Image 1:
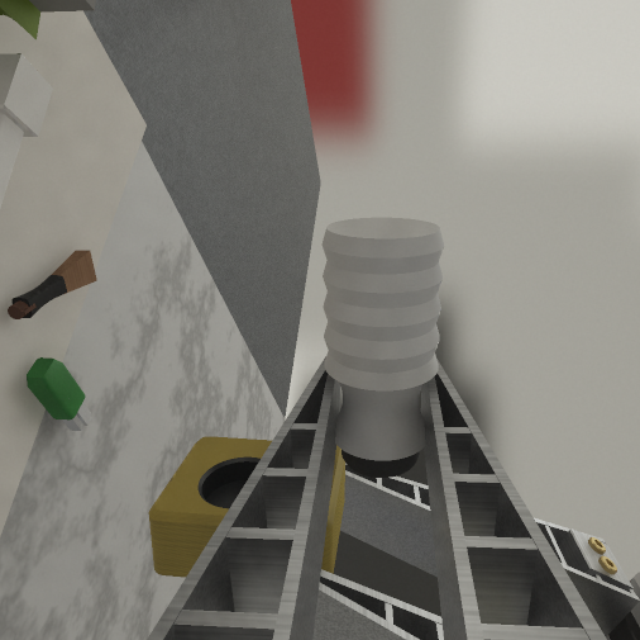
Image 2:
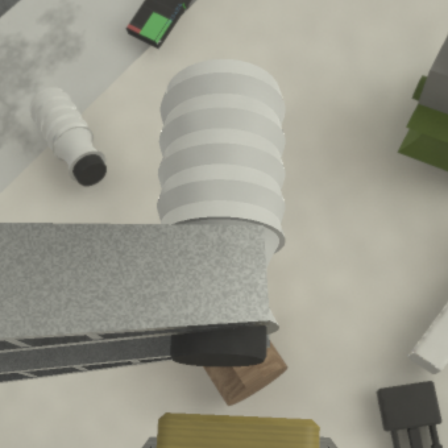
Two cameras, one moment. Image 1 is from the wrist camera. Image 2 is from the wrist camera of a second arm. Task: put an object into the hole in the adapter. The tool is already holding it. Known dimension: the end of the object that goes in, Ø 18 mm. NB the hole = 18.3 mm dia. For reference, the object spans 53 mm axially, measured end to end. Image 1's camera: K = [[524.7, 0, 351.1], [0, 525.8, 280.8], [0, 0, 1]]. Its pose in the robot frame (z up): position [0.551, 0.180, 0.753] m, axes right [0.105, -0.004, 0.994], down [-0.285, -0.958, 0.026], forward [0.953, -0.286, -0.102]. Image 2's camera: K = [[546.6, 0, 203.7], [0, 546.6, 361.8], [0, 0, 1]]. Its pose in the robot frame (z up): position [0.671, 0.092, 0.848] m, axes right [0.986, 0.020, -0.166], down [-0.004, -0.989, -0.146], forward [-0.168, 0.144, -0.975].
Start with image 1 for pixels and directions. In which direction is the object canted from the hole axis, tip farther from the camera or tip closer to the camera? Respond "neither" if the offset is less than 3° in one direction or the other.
neither

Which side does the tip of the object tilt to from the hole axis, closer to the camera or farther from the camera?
farther

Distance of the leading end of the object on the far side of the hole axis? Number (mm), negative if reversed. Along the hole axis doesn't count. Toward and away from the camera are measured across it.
-5.5

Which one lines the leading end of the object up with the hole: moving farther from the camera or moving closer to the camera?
farther

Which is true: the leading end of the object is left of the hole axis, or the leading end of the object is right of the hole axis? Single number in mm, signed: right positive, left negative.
32.9

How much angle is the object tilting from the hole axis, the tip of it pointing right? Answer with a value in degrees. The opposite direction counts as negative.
1

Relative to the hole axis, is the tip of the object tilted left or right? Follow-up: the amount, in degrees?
right, 1°
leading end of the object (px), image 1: [379, 454]
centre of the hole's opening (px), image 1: [240, 480]
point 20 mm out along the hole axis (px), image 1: [237, 405]
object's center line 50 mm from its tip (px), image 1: [382, 242]
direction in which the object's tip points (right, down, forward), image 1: [0.00, 0.96, 0.29]
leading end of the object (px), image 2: [218, 360]
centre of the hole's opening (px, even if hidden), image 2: [232, 418]
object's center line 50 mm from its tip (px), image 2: [222, 113]
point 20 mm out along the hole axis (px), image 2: [236, 337]
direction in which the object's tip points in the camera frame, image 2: [-0.02, 0.99, -0.14]
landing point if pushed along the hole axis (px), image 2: [215, 413]
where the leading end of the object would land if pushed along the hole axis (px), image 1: [378, 490]
